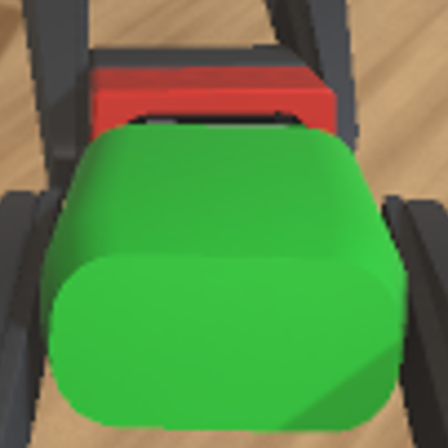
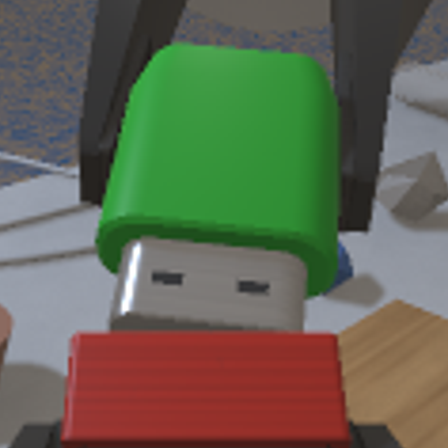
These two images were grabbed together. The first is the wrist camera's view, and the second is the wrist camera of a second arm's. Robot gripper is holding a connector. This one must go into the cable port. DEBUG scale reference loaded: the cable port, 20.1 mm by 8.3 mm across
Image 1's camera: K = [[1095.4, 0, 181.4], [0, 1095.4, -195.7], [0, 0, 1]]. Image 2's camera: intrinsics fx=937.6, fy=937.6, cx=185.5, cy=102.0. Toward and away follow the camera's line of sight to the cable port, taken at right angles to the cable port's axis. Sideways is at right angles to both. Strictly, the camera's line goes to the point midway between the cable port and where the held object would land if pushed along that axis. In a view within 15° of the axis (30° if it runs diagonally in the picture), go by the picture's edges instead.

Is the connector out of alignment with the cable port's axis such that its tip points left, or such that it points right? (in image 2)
left
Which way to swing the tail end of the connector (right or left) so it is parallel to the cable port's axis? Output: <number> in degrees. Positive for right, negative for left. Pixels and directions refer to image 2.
-7
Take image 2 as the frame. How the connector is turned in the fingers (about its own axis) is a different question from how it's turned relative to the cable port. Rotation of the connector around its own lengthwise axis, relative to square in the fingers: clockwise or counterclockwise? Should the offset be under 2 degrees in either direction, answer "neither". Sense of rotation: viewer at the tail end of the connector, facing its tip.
neither
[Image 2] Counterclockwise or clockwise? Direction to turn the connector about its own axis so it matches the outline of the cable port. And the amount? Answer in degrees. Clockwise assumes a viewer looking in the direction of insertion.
0 degrees
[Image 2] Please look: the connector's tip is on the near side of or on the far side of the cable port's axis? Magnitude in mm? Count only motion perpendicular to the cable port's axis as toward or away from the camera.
0.0 mm
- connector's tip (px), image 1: (217, 161)
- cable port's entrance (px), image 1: (214, 154)
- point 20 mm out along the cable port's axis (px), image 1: (248, 227)
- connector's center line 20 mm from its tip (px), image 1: (220, 240)
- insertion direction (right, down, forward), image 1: [-0.11, 0.02, 0.99]
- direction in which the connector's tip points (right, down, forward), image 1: [0.02, 0.01, 1.00]
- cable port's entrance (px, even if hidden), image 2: (203, 364)
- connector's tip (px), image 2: (204, 342)
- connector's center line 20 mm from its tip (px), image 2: (224, 186)
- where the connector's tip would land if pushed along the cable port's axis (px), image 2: (204, 364)
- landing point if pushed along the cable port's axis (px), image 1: (213, 154)
